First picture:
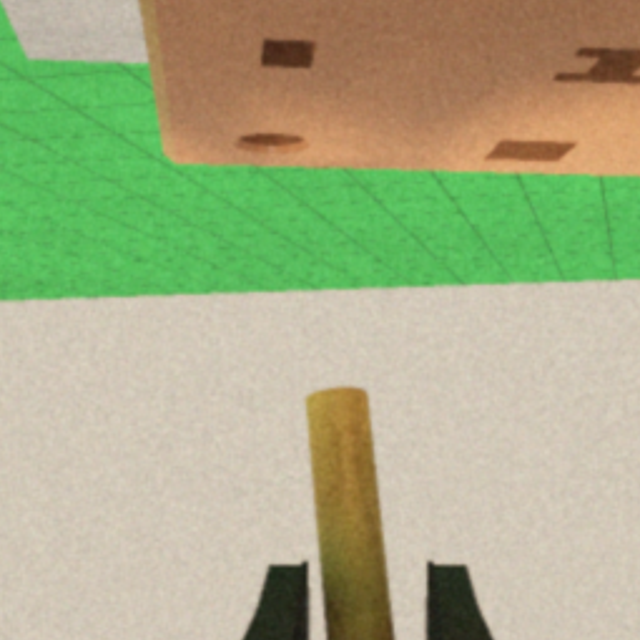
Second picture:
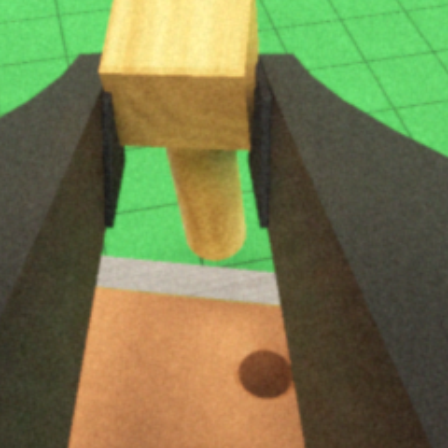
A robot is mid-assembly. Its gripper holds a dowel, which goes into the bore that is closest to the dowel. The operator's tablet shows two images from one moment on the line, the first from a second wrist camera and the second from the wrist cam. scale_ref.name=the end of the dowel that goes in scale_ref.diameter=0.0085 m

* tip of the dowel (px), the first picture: (336, 396)
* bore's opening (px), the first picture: (272, 143)
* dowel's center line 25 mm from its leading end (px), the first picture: (355, 590)
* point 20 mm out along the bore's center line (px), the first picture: (270, 287)
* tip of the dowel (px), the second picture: (215, 232)
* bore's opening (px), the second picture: (265, 370)
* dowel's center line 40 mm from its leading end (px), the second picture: (186, 60)
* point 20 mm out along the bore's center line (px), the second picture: (273, 297)
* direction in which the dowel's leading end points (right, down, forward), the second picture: [0.10, 0.58, 0.81]
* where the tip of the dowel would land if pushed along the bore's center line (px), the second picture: (211, 370)
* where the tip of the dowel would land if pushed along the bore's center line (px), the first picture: (337, 143)
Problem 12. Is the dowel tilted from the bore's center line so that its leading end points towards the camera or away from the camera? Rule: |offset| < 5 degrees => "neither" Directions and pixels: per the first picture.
away
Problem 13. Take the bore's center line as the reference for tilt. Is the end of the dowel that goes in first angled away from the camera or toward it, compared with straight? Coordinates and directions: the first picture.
away
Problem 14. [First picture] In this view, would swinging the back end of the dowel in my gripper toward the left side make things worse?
No
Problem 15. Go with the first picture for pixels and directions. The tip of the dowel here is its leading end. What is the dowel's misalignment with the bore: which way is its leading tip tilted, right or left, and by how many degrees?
Left, 5 degrees
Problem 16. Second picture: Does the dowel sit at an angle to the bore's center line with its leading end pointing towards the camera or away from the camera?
away
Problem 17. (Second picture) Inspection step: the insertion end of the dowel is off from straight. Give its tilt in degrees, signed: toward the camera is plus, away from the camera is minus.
-14°
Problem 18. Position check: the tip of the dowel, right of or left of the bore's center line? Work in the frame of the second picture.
left
